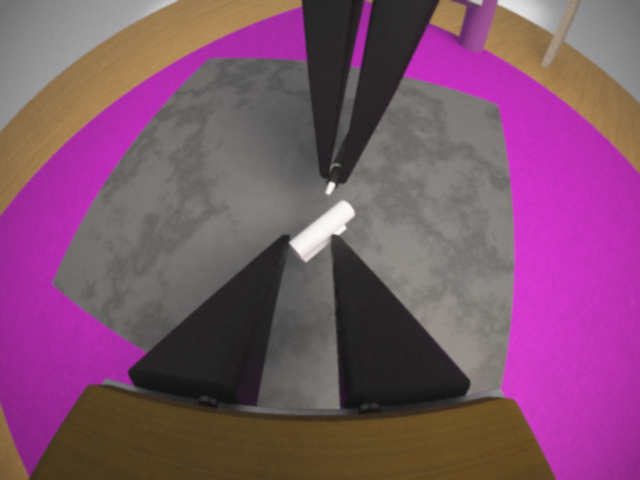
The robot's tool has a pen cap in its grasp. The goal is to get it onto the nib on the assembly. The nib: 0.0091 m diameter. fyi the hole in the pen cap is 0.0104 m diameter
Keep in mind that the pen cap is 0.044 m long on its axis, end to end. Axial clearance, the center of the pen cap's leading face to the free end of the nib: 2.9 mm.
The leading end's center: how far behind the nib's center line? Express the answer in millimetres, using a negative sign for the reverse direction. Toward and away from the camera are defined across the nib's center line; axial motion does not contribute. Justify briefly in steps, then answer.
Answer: Leading end at (347, 208), nib at (327, 194)
Gap along the axis ≈ 2.9 mm
Pushed straight on, it lands at (348, 204)
Its miss has a component of 1.3 px away from the viewer
Scale that way ≈ 0.77 px/mm
Offset = 1.3 / 0.77 = 1.7 mm
Answer: 1.7
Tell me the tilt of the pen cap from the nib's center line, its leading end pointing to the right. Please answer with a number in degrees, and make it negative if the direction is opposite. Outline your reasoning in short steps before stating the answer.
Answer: Leading end at (347, 208)
30 mm back along its center line: (312, 237)
If it were straight, that would be at (330, 249)
The difference has a component of 21.7 px to the left
At about 1.67 px/mm, that's 21.7 / 1.67 = 13.0 mm
Its rear end leans asin(13.0 / 30) = 26° that way, so its leading end points to the right
Answer: 26
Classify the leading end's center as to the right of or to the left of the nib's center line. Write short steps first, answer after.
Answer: Leading end at (347, 208), nib at (327, 194)
Gap along the axis ≈ 2.9 mm
Pushed straight on, it lands at (348, 204)
Its miss has a component of 23.9 px to the right
Scale that way ≈ 1.57 px/mm
Offset = 23.9 / 1.57 = 15.2 mm
Answer: right
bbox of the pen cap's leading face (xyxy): [340, 200, 354, 216]
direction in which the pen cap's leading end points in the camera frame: [0.74, -0.62, 0.28]
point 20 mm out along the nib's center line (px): (315, 220)
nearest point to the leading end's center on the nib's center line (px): (325, 197)
